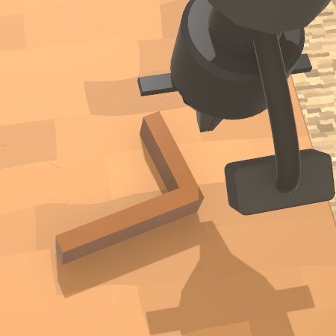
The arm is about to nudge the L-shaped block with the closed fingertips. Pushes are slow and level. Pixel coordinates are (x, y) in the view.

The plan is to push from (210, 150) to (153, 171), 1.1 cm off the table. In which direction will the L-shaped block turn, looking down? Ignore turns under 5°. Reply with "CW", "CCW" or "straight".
CCW
